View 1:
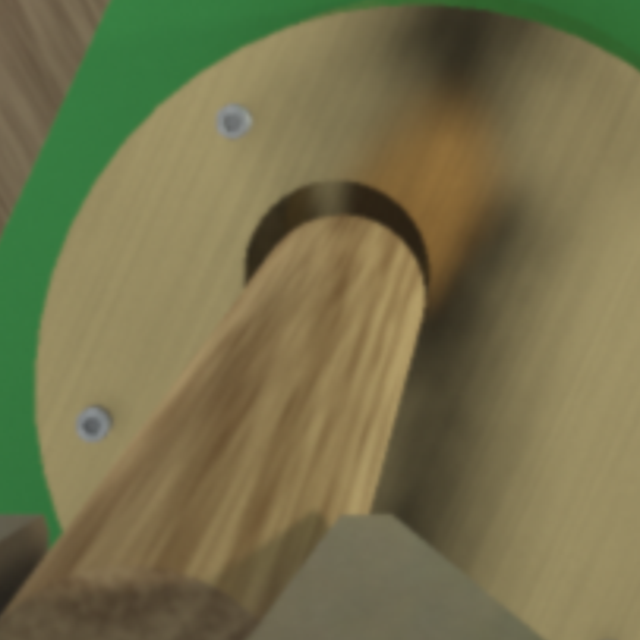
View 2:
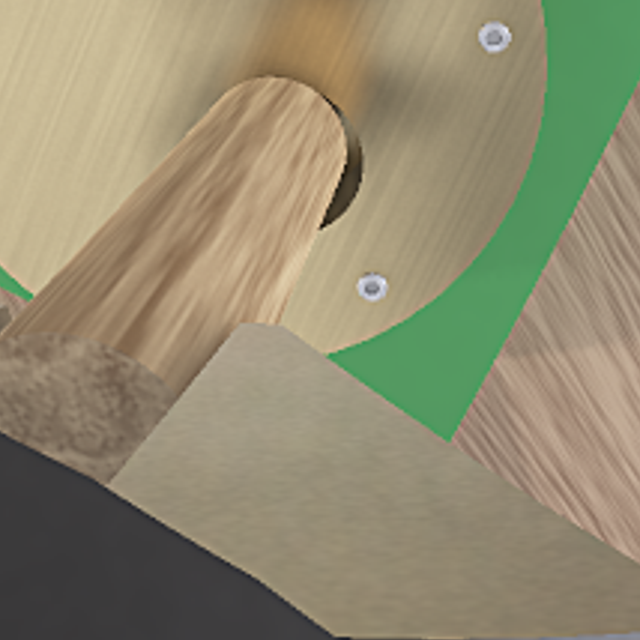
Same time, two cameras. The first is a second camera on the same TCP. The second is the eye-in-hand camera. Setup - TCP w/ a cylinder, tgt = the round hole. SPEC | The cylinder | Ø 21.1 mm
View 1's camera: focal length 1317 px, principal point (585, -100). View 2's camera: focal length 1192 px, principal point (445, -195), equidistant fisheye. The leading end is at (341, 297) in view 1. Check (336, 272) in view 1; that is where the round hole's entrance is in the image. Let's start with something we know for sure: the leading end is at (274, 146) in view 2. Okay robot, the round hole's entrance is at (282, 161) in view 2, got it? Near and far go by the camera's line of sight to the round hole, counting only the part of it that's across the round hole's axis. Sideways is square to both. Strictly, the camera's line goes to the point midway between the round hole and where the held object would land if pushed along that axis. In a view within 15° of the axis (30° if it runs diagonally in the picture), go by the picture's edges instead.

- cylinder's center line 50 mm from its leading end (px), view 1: (259, 465)
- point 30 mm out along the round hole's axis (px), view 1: (283, 352)
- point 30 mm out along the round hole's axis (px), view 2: (250, 231)
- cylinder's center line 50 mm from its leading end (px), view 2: (192, 273)
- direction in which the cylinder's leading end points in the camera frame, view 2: [0.04, 0.00, 1.00]
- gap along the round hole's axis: 1.4 mm
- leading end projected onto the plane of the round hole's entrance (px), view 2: (276, 143)
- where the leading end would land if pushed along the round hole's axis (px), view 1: (343, 294)
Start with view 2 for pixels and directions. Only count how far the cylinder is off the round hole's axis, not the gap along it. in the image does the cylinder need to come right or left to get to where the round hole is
right
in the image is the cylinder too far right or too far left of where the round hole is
too far left
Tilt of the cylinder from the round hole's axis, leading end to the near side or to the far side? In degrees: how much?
near side, 1°
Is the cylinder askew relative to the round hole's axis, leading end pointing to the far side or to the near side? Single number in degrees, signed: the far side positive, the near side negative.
-1
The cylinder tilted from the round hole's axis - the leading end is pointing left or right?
right
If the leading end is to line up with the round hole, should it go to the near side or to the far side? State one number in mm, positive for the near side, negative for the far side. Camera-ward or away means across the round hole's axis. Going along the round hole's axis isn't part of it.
-2.2
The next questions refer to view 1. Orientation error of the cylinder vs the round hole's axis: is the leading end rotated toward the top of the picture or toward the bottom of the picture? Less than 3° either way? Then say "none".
none
